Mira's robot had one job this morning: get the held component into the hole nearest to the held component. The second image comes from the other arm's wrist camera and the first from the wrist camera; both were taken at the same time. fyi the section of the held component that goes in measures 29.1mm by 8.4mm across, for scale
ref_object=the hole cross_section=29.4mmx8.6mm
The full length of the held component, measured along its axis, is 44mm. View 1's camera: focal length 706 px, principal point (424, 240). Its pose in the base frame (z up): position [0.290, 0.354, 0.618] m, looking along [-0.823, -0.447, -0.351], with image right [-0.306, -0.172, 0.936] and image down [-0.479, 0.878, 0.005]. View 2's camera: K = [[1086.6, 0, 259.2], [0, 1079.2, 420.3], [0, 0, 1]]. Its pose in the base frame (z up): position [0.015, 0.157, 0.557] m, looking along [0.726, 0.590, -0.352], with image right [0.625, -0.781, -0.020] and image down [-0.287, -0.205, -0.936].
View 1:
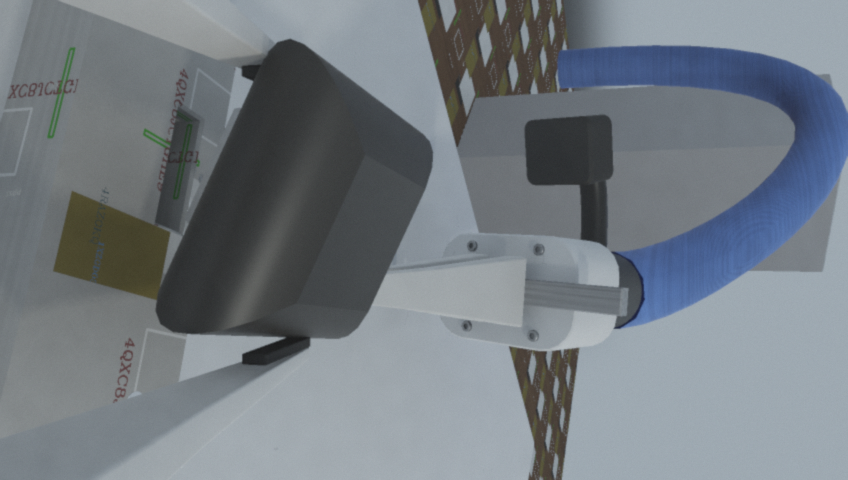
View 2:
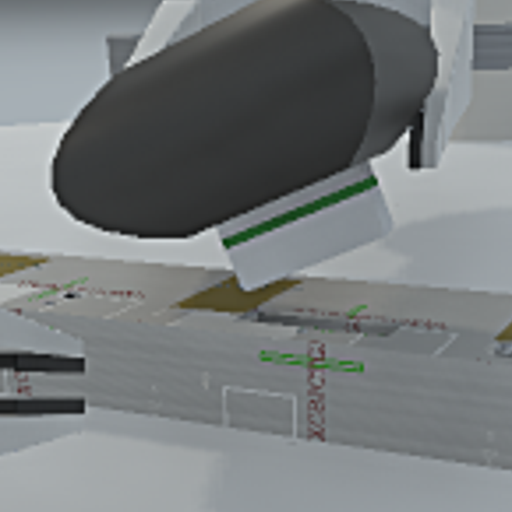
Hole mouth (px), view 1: (180, 169)
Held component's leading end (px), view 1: (220, 167)
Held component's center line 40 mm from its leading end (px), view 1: (353, 234)
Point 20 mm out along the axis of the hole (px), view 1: (251, 166)
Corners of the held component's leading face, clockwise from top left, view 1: (234, 108), (254, 119), (207, 223), (184, 217)
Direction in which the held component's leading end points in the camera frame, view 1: [-0.83, -0.40, 0.40]
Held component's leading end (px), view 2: (319, 261)
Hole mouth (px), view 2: (318, 321)
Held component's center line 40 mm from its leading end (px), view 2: (233, 53)
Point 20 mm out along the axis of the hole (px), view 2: (318, 215)
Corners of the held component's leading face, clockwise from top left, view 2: (247, 291), (261, 282), (392, 230), (383, 237)
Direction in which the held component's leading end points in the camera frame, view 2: [0.39, 0.90, 0.18]
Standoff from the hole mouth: 11.4 mm
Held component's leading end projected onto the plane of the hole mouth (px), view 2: (319, 321)
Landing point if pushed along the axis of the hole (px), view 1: (180, 168)

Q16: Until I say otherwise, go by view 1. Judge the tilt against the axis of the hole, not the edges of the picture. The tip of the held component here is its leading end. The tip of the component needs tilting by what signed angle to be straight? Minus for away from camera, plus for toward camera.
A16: +8°

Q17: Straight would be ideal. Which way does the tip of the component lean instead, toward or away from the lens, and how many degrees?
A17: Away from the lens, 8°

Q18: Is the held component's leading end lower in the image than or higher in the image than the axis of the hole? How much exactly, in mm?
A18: Higher, 0.1 mm

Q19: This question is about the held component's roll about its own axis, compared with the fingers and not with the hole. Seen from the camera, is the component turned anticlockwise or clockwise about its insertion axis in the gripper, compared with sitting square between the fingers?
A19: Clockwise

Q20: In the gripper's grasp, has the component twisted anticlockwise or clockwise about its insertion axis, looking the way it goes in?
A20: Clockwise

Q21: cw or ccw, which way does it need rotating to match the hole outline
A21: cw

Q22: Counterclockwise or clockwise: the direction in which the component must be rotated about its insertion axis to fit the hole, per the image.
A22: clockwise

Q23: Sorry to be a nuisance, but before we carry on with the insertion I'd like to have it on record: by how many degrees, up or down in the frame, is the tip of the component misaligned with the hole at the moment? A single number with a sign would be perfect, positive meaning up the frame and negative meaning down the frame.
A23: +22°

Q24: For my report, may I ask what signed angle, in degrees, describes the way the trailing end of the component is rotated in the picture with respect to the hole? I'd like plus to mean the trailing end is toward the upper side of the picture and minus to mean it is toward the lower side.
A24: -22°
